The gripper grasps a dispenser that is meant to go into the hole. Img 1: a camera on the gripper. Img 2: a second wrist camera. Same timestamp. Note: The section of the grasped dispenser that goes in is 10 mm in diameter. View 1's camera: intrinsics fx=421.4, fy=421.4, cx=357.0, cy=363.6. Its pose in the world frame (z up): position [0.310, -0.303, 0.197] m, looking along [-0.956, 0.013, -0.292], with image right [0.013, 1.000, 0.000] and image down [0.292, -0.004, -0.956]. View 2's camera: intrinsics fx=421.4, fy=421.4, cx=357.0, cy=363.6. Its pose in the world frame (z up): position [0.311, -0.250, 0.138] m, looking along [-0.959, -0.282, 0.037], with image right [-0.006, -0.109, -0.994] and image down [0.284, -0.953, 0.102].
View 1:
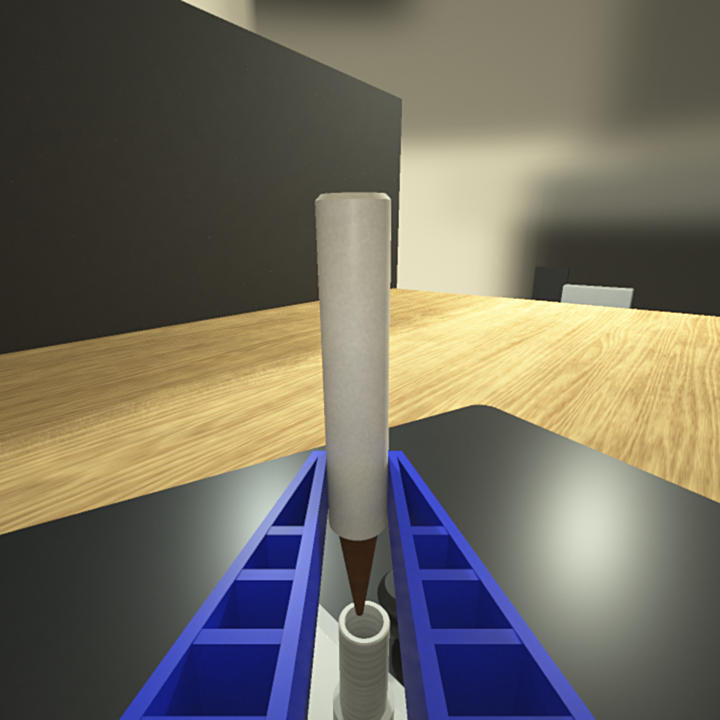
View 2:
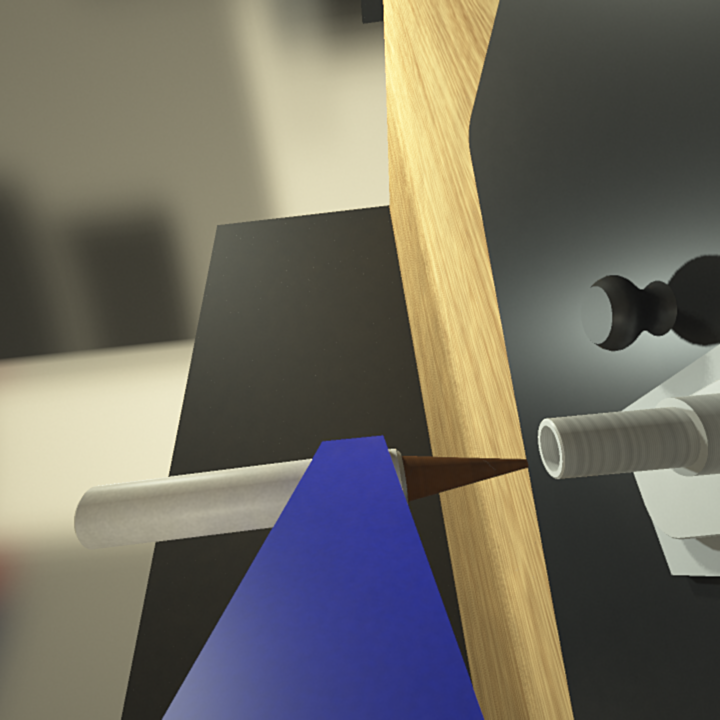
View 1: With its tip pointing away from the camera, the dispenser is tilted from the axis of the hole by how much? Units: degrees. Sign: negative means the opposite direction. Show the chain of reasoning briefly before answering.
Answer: Tip at (359, 612)
50 mm back along its center line: (356, 434)
If it were straight, that would be at (359, 430)
The difference has a component of 3.7 px nearer to the camera
At about 2.09 px/mm, that's 3.7 / 2.09 = 1.8 mm
Its back end leans asin(1.8 / 50) = 2° that way, so its tip points further from the camera
Answer: 2
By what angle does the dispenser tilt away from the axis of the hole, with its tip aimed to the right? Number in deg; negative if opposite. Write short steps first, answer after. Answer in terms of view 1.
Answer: Tip at (359, 612)
50 mm back along its center line: (356, 434)
If it were straight, that would be at (359, 430)
The difference has a component of 3.0 px to the left
At about 4.68 px/mm, that's 3.0 / 4.68 = 0.6 mm
Its back end leans asin(0.6 / 50) = 1° that way, so its tip points to the right
Answer: 1
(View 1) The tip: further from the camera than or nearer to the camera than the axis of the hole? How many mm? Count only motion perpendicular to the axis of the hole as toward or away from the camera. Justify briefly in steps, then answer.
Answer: View 1: tip at (359, 612), hole at (364, 620)
View 2: tip at (526, 463), hole at (549, 448)
Let g be the gap along the axis, d the offset away from view 1's camera, and s the offset to the right in view 1
s ≈ -1.2 mm
In view 1 it looks 1.8 mm out along the axis: 0.67 g + 0.75 d + 0.01 s = 1.8
In view 2 it looks 5.2 mm out along the axis: 0.94 g + 0.3 d - 0.19 s = 5.2
Solving: g = 6.3 mm, d = -3.2 mm
Answer: Nearer, 3.2 mm
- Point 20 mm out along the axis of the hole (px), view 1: (364, 558)
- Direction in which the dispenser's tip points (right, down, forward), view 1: [0.01, 0.95, 0.33]
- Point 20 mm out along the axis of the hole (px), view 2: (460, 456)
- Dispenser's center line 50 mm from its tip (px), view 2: (301, 491)
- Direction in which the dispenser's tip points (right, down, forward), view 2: [0.99, -0.13, -0.01]
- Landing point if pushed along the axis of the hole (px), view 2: (555, 460)
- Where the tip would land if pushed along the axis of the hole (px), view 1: (359, 632)
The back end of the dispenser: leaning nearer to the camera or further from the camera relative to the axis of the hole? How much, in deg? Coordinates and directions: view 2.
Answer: Nearer, 1°
